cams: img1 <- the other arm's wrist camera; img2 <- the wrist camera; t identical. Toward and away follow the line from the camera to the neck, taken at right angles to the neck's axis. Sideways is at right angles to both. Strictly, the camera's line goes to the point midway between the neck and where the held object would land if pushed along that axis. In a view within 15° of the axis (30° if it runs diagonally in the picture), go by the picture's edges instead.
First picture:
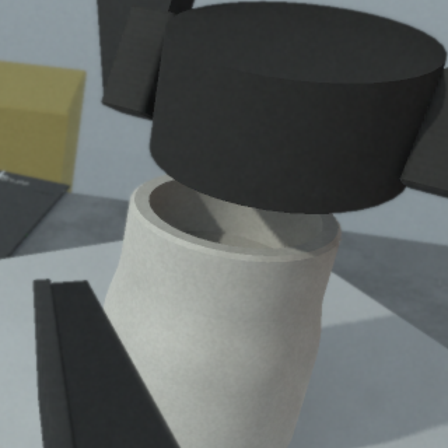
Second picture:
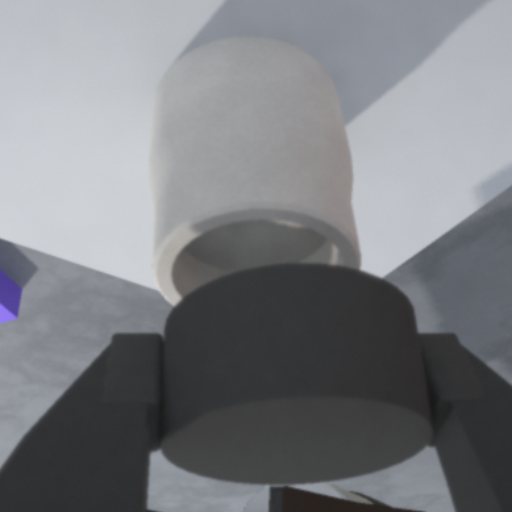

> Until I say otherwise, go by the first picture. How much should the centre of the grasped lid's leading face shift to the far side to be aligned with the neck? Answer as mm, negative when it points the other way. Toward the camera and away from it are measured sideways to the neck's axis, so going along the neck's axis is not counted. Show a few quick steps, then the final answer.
The first picture: leading end at (275, 158), neck at (234, 209)
The second picture: leading end at (290, 332), neck at (257, 275)
Let g be the gap along the axis, d the offset away from the first picture's camera, and s the offset to the right in the first picture
s ≈ 5.3 mm
In the first picture it looks 11.1 mm out along the axis: 0.92 g + 0.39 d - 0.01 s = 11.1
In the second picture it looks 11.3 mm out along the axis: 0.81 g - 0.58 d - 0.1 s = 11.3
Solving: g = 13.0 mm, d = -2.2 mm
Answer: +2.2
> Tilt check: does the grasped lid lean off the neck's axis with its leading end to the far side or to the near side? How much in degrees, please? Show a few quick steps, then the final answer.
If it were straight, the grasped lid would be seen about 70° from end-on
It's seen about 68° from end-on
Its rear end leans 70 - 68 = 2° to the near side, so its leading end points to the far side
Answer: Far side, 2°
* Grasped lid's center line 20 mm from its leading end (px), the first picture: (297, 56)
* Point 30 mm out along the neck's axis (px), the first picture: (267, 64)
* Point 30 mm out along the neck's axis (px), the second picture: (265, 413)
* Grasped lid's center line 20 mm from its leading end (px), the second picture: (296, 431)
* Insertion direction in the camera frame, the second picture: [0.00, -0.86, 0.51]
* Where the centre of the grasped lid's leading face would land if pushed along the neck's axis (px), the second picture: (285, 277)
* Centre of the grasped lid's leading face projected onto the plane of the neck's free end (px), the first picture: (260, 218)
